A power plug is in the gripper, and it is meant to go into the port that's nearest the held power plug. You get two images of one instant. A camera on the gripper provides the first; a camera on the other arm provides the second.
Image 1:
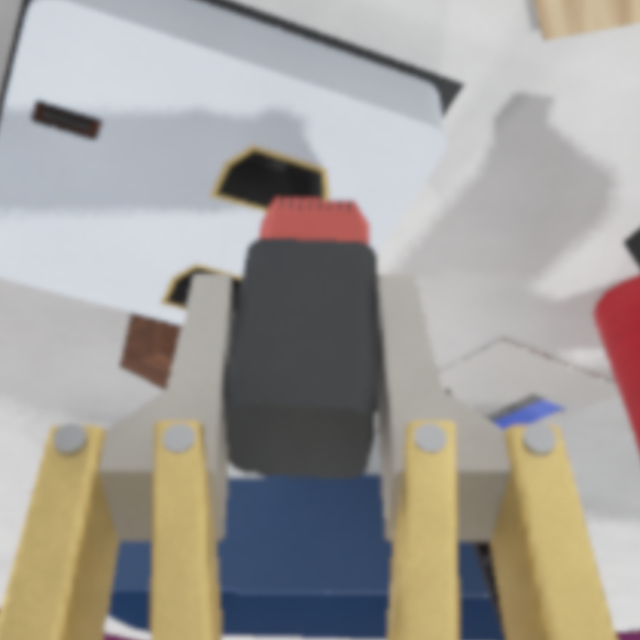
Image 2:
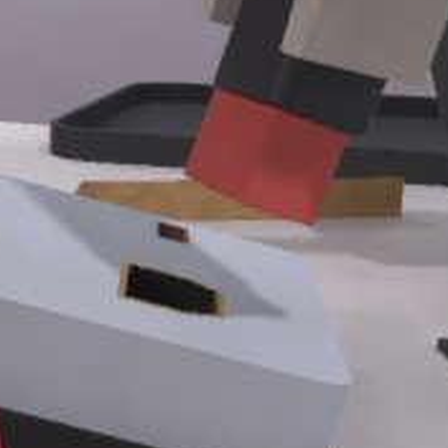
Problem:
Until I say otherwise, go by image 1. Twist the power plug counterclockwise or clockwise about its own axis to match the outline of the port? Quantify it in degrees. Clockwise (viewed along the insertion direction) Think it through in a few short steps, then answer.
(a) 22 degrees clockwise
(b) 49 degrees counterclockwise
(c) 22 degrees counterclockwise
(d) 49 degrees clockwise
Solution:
Across its tip, its midline runs from (261, 225) to (370, 229)
Matched to the port, that would run from (264, 208) to (365, 245)
So it's rolled about 22° counterclockwise
So: a
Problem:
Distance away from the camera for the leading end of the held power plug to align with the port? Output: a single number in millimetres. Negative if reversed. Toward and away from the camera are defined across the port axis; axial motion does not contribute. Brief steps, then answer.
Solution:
Image 1: tip at (315, 227), port at (275, 184)
Image 2: tip at (251, 202), port at (172, 291)
Let g be the gap along the axis, d the offset away from image 1's camera, and s the offset to the right in image 1
s ≈ 8.1 mm
In image 1 it looks 8.0 mm out along the axis: 0.66 g + 0.75 d - 0.02 s = 8.0
In image 2 it looks 15.9 mm out along the axis: 0.97 g - 0.1 d - 0.21 s = 15.9
Solving: g = 17.7 mm, d = -4.7 mm
So: 4.7
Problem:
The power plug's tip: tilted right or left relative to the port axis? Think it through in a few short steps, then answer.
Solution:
Tip at (315, 227)
50 mm back along its center line: (298, 428)
If it were straight, that would be at (318, 452)
The difference has a component of 20.2 px left
At about 6.58 px/mm, that's 20.2 / 6.58 = 3.1 mm
Its back end leans asin(3.1 / 50) = 4° that way, so its tip points right
So: right
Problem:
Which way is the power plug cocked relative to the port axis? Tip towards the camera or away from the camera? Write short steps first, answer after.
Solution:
If it were straight, the power plug would be seen about 44° from end-on
It's seen about 37° from end-on
Its back end leans 44 - 37 = 7° towards the camera, so its tip points away from the camera
So: away
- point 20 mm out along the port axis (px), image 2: (207, 168)
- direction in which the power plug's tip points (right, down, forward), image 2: [-0.34, 0.92, 0.18]
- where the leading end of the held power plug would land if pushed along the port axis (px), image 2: (218, 313)
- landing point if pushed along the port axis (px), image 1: (314, 168)
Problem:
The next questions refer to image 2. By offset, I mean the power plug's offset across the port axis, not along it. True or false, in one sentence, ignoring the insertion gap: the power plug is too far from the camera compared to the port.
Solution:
False, it is not too far from the camera.
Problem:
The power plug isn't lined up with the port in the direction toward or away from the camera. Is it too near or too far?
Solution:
Too near
